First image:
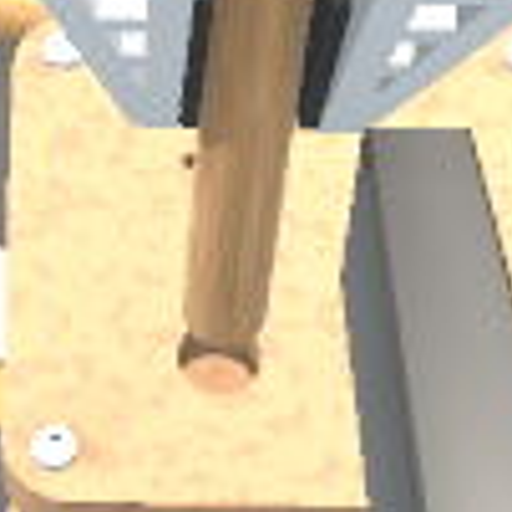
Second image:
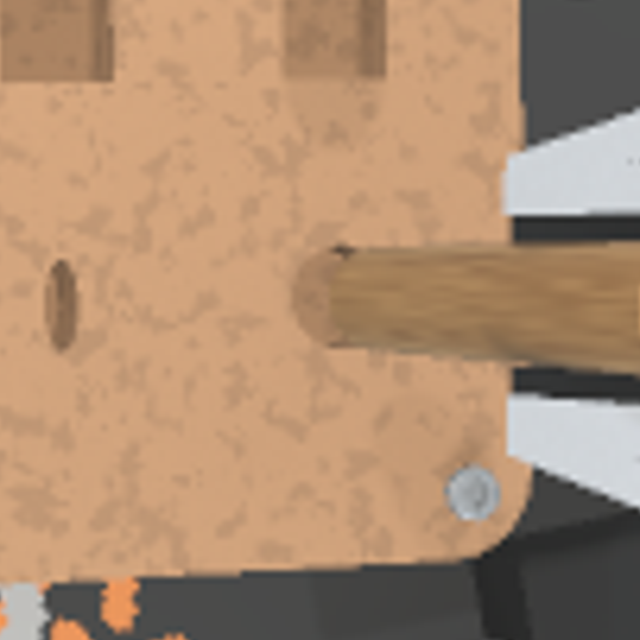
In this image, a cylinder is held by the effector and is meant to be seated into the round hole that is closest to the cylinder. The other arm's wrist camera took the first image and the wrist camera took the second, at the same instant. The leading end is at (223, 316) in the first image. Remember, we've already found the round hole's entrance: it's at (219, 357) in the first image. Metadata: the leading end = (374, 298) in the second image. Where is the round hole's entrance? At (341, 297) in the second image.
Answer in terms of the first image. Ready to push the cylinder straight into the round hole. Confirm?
Yes. It's lined up and straight, so push it straight in.

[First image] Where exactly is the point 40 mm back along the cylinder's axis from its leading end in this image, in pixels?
(251, 73)

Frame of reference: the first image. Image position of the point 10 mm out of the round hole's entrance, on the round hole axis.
(224, 306)

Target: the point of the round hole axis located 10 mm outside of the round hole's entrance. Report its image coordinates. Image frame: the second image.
(381, 299)

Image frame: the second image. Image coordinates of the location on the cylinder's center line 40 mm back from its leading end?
(576, 306)

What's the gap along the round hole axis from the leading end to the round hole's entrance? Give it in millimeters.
8.2 mm

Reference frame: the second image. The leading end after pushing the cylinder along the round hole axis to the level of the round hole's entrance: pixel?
(341, 297)

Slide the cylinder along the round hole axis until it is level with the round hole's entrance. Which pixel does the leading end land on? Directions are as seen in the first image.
(219, 357)
